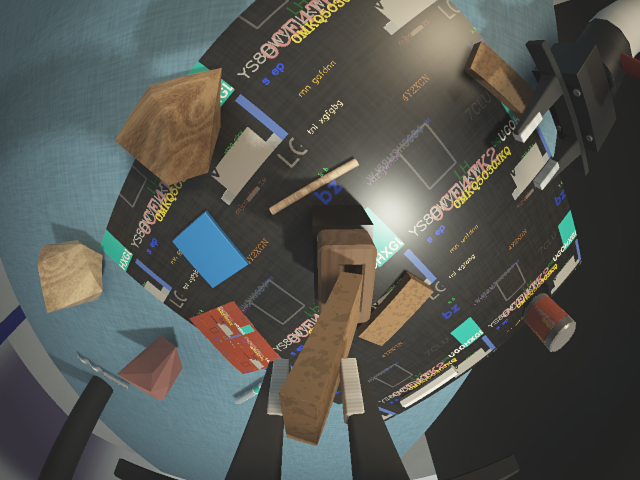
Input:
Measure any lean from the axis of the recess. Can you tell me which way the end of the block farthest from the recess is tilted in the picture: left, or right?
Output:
Left
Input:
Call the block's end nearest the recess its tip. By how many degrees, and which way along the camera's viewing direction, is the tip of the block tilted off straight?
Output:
7° away from the camera
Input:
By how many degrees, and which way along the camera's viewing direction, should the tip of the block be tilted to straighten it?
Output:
7° toward the camera
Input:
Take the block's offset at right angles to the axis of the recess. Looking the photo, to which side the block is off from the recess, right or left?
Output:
Left
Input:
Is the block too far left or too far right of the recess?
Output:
left
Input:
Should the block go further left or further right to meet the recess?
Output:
right
